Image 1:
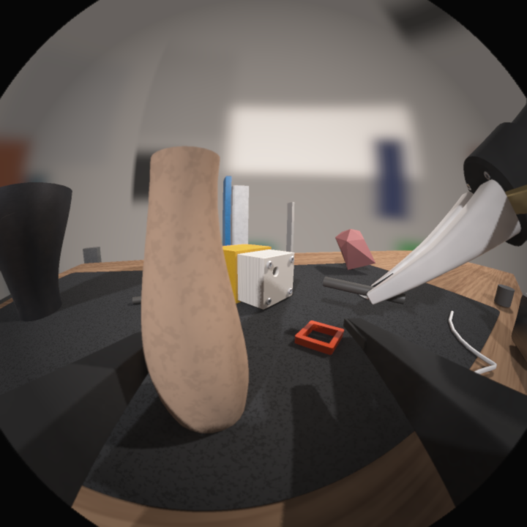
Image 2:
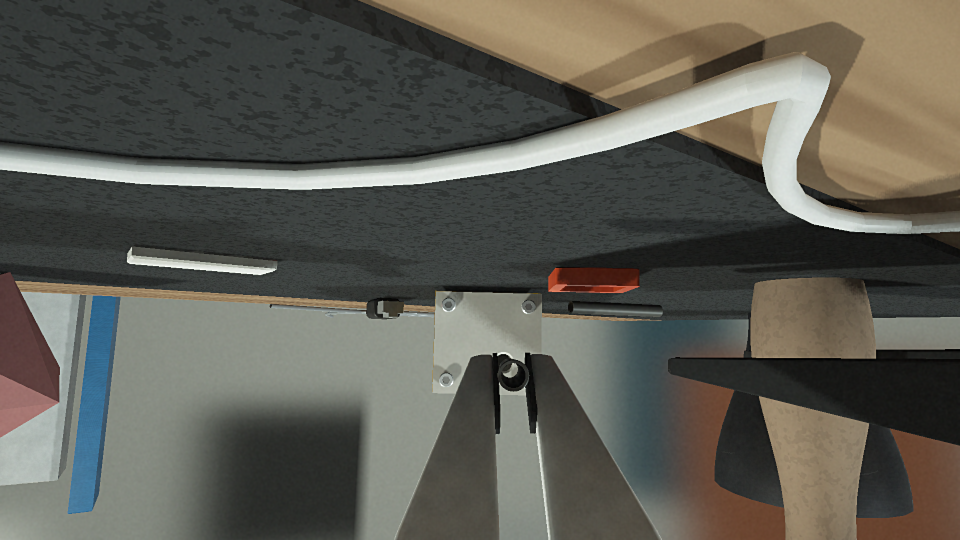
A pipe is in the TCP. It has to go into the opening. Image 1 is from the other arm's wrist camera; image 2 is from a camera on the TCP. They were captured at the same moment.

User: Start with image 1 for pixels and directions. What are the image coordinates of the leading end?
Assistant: (324, 281)
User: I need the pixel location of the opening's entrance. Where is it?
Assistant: (275, 271)
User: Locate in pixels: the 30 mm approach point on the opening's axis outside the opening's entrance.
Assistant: (308, 278)
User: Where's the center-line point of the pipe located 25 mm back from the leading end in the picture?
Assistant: (358, 289)
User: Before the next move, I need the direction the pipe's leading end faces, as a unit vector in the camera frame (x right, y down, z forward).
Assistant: [-0.80, -0.17, 0.58]
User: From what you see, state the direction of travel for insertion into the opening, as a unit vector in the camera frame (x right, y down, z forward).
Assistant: [-0.77, -0.14, 0.62]
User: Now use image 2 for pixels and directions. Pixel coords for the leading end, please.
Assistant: (509, 369)
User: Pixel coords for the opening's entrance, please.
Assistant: (503, 362)
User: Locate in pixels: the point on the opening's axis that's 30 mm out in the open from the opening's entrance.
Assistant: (507, 367)
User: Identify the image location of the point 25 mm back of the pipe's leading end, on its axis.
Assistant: (510, 371)
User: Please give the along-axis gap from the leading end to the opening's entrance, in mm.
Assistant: 42.6
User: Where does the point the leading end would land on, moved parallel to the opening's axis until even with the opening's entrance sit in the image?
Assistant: (503, 362)
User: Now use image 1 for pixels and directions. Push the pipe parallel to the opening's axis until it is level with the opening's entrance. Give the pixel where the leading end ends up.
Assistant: (275, 271)
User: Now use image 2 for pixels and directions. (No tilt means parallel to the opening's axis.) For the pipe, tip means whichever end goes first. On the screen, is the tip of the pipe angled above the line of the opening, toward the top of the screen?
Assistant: No
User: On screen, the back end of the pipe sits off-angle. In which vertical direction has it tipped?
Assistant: Up
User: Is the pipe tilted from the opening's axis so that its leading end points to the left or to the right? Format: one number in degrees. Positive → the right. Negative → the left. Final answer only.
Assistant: 2
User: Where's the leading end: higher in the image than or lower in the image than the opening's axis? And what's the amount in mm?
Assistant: 0.1 mm higher
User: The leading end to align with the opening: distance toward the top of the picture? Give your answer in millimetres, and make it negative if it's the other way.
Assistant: -0.1
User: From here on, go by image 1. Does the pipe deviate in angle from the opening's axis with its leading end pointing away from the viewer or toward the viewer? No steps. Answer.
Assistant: toward
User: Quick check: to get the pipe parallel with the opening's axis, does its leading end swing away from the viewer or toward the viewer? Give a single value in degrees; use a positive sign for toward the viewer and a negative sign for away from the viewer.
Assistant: -3
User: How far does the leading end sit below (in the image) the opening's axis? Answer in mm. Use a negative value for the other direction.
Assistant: 0.1
